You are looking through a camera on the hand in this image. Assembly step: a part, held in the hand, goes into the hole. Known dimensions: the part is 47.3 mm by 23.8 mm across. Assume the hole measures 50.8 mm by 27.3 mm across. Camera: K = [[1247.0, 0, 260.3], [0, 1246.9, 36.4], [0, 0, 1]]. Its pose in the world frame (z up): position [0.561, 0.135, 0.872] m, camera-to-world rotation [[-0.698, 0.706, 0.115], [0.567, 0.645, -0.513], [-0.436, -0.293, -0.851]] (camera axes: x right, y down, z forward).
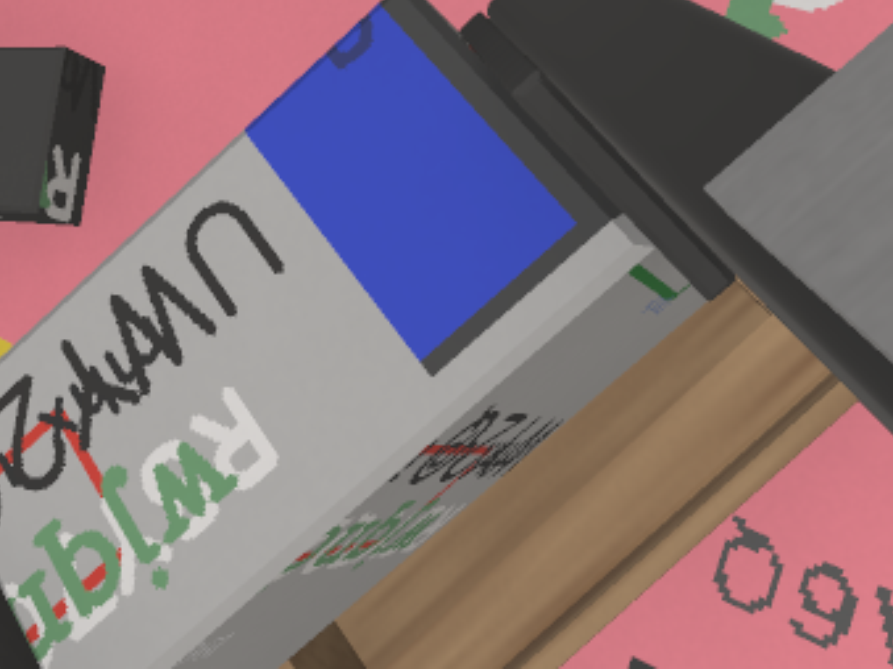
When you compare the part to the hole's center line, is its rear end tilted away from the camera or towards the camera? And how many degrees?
1° towards
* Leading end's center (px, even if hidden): (395, 372)
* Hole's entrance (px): (438, 393)
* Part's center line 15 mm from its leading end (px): (327, 361)
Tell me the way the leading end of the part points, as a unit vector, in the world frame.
[0.00, -0.02, -1.00]
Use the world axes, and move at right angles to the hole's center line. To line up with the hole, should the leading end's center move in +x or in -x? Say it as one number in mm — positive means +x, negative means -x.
-0.2
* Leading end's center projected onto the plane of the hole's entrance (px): (422, 377)
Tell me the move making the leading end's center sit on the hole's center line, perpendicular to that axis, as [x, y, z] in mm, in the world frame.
[-0.2, 1.9, 0.0]
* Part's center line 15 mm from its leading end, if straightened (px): (325, 359)
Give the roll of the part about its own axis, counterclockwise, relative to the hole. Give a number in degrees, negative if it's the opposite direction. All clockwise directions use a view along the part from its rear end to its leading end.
-2
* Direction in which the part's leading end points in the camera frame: [0.43, 0.28, 0.86]
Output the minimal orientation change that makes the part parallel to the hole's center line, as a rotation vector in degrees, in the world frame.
[1, 0, 0]
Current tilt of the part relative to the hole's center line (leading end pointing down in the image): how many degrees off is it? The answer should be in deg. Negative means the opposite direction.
-1
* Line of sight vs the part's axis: 20°
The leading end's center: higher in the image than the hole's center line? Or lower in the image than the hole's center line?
Higher
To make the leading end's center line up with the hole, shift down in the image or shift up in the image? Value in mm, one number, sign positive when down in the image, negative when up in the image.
+1.1
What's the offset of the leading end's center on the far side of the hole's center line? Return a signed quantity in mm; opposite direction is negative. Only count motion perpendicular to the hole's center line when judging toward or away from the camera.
+1.6
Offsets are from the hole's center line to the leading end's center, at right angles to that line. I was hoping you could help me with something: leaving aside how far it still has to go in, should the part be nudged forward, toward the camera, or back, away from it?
forward
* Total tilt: 1°
